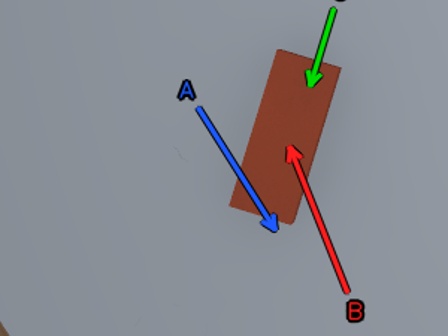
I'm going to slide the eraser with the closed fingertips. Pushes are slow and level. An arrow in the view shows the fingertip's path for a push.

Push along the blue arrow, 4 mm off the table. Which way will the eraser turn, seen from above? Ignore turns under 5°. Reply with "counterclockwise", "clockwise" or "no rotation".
counterclockwise
